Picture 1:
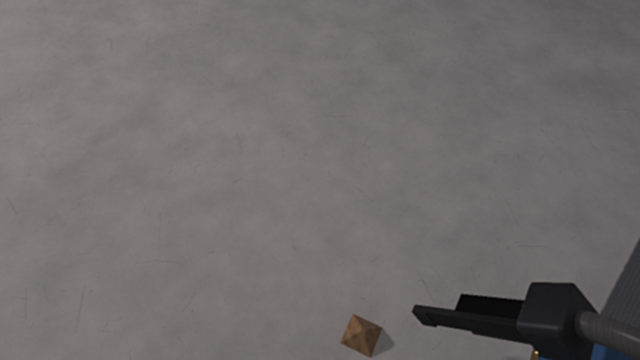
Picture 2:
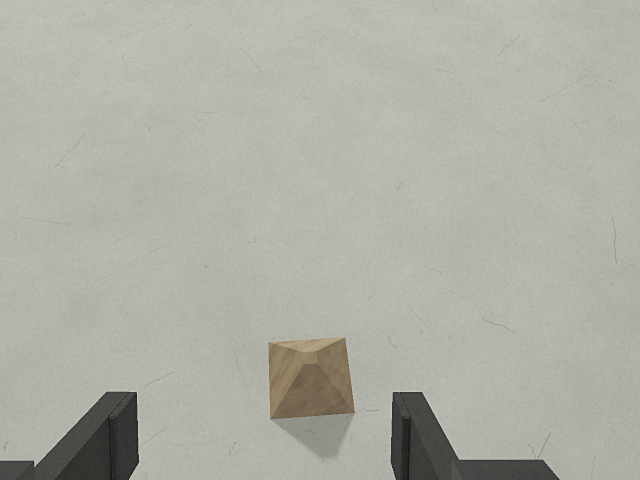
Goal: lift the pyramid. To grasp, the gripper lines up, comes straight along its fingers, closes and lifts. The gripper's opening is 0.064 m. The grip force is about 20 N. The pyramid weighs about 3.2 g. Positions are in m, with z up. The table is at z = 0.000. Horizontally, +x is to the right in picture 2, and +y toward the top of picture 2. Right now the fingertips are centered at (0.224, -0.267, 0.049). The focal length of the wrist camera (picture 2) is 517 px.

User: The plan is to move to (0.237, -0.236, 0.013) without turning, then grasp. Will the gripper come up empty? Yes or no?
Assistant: Yes

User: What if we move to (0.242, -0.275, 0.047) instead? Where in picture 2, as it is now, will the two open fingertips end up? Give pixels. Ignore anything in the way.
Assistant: (208, 460) and (465, 459)

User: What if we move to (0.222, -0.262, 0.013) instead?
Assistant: (164, 449) and (368, 448)
